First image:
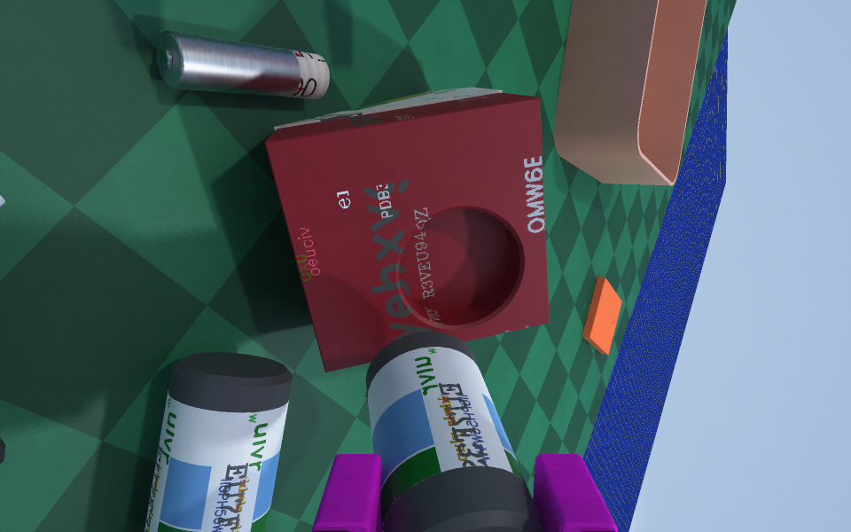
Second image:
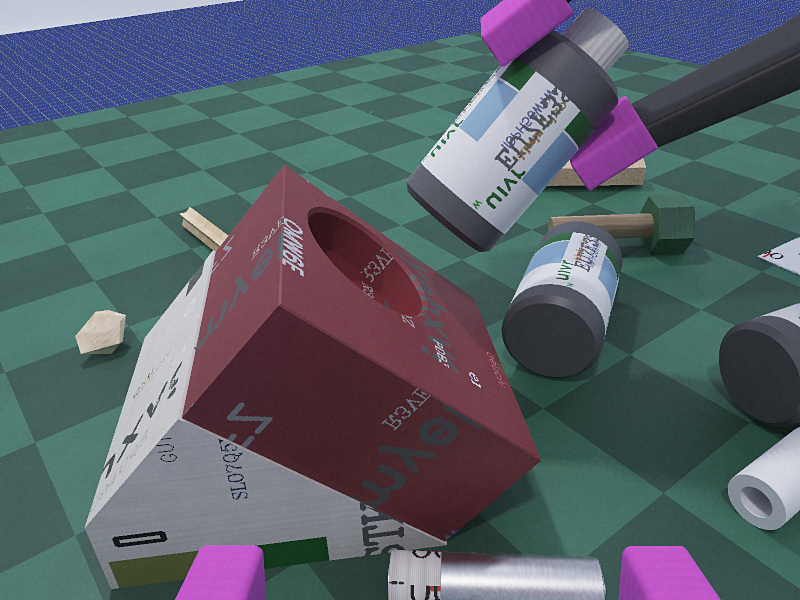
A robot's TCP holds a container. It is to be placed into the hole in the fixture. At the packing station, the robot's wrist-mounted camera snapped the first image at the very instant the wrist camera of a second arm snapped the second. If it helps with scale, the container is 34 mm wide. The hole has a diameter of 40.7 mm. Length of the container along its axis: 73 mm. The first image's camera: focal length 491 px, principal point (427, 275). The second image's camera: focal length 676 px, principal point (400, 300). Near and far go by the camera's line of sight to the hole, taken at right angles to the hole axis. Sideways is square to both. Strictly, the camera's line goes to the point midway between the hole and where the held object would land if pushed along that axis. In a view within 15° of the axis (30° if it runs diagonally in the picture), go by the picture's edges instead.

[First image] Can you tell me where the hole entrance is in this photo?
(461, 271)
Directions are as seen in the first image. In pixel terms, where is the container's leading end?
(420, 371)
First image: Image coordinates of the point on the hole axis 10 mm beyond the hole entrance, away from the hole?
(469, 283)
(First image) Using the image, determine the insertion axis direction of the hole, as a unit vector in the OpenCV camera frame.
[-0.18, -0.37, 0.91]
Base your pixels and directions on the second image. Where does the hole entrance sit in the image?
(369, 260)
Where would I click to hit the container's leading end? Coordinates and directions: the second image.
(444, 220)
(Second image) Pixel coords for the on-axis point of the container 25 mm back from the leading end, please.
(497, 157)
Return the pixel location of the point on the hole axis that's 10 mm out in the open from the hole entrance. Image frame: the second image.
(392, 234)
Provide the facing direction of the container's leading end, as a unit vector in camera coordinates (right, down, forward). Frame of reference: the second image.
[-0.63, 0.75, 0.21]
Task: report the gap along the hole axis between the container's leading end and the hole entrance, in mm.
16.0 mm
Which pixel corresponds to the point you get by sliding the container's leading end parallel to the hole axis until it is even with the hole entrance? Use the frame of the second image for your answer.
(410, 256)
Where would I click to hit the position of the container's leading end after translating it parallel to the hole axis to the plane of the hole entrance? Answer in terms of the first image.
(412, 345)
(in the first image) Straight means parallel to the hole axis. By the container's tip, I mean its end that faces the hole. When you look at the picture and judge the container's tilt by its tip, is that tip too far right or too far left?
The tip is too far right.
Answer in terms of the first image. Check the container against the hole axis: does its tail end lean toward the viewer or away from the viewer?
Away
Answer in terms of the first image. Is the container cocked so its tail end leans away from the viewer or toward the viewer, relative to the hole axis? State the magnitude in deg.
Away, 8°
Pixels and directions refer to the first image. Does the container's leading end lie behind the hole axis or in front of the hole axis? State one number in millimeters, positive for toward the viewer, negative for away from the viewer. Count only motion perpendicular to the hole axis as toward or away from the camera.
-17.7
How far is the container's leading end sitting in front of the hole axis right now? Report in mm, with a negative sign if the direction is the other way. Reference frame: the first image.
-17.7
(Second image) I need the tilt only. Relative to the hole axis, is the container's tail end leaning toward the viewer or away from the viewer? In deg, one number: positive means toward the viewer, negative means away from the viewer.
-8
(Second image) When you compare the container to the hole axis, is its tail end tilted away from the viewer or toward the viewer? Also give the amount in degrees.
Away, 8°
